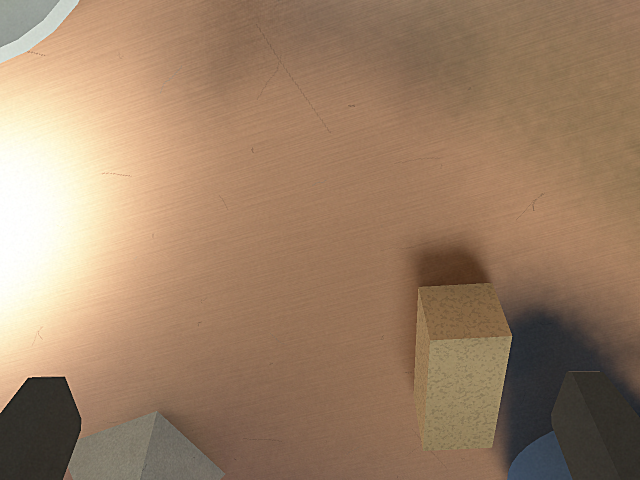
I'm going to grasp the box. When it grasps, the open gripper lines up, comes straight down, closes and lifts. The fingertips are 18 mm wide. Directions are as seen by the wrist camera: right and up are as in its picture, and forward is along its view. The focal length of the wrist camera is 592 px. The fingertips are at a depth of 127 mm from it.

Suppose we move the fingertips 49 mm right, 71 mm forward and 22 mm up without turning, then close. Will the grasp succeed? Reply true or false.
false

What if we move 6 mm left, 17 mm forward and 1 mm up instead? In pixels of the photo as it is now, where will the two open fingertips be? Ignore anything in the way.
(79, 373) and (507, 369)
